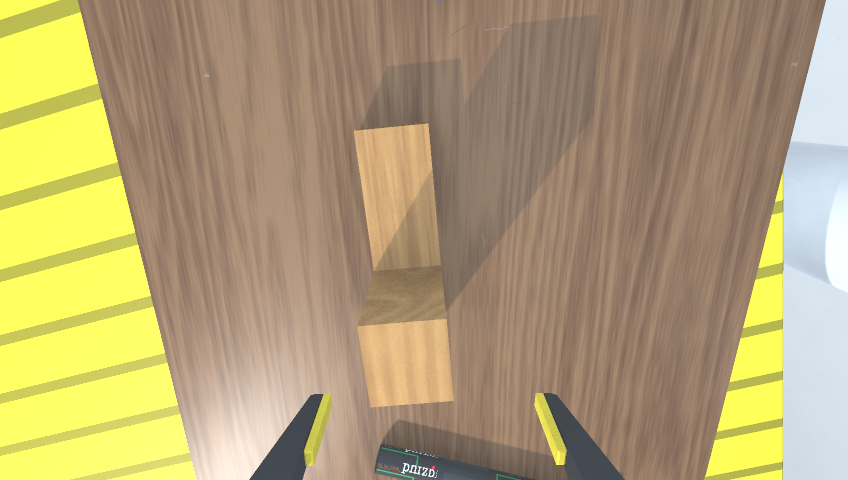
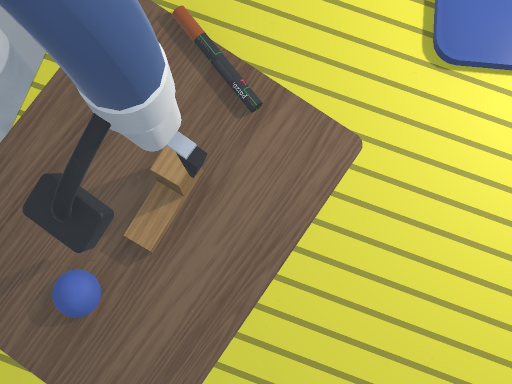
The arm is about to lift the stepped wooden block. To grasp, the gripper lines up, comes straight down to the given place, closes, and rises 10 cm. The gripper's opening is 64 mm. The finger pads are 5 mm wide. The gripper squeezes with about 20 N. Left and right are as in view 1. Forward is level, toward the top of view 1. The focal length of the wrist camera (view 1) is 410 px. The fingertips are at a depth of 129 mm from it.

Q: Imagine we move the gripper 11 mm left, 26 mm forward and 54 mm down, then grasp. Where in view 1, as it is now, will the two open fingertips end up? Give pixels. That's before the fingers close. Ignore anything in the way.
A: (329, 260) and (481, 260)

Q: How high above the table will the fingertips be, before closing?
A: 36 mm

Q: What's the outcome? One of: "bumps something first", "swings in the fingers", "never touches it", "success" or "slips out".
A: never touches it

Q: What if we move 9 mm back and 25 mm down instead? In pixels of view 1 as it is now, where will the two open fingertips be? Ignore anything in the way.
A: (347, 375) and (515, 375)

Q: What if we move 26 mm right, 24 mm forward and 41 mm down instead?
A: (415, 277) and (578, 277)

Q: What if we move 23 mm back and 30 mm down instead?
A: (351, 395) and (510, 395)
